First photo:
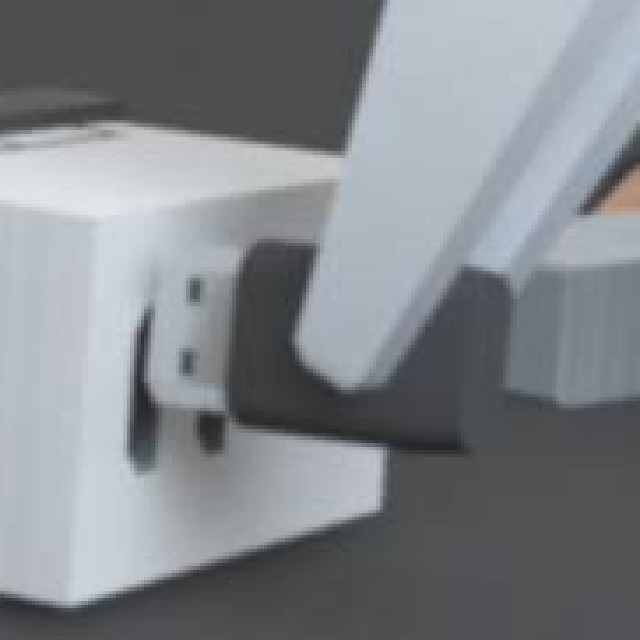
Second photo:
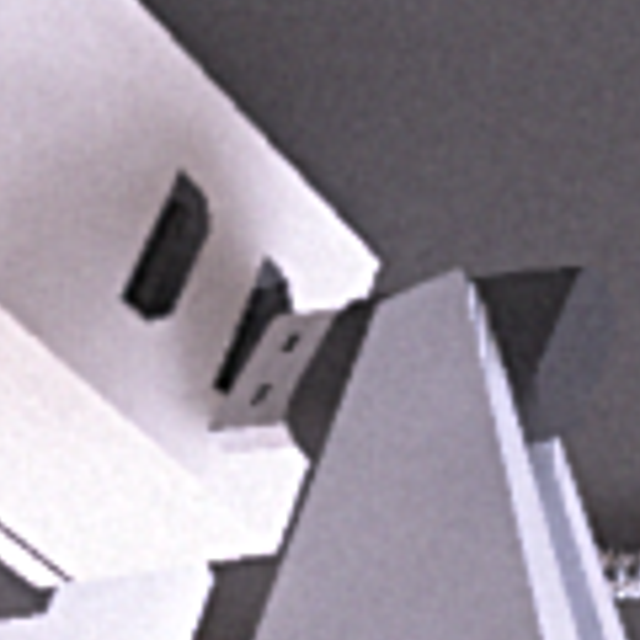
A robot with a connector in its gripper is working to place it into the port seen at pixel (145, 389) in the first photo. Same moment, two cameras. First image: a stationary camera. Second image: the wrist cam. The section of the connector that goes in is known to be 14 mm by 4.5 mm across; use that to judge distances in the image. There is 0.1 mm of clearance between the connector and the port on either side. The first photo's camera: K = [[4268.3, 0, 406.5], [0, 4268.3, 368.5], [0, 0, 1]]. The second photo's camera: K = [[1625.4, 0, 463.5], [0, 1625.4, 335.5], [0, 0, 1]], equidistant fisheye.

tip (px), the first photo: (164, 321)
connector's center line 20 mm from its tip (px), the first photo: (360, 347)
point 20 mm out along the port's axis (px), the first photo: (347, 425)
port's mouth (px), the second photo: (258, 337)
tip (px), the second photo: (252, 391)
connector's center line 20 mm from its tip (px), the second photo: (442, 367)
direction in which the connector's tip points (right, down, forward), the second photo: [-0.82, 0.12, 0.56]
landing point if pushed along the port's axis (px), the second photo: (239, 395)
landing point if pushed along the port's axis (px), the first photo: (148, 319)
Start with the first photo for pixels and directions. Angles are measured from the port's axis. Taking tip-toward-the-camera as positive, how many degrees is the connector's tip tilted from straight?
-5 degrees
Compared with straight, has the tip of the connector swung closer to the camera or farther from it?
farther
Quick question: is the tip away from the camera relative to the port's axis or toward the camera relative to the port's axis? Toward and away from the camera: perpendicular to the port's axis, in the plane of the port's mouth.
toward
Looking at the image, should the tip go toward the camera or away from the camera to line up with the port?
away
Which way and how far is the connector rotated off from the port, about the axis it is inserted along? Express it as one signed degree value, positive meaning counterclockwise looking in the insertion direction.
-7°
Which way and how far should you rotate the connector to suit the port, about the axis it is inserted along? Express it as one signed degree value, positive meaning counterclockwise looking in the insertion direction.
+7°
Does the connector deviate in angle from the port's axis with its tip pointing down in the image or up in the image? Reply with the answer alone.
down
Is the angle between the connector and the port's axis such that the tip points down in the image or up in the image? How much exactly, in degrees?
down, 2°
